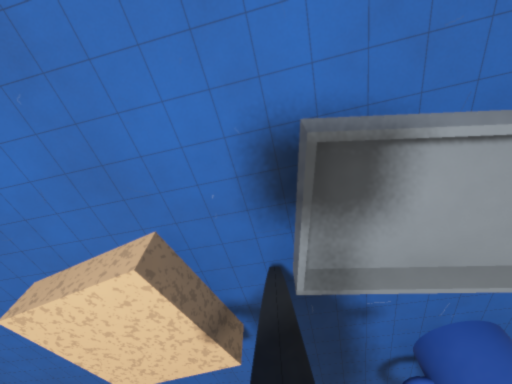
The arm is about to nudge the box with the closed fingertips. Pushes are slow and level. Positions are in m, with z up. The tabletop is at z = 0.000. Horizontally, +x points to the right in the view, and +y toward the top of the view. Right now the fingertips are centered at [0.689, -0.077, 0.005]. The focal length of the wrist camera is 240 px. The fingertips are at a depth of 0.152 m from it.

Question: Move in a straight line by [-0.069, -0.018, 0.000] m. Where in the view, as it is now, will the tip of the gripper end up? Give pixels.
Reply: [171, 285]

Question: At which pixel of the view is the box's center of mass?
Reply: [137, 323]

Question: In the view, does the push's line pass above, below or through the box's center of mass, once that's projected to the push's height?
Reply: Above it

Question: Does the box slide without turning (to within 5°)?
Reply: No.

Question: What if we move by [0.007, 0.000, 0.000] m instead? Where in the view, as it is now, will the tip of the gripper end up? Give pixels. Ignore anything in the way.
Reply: [285, 269]
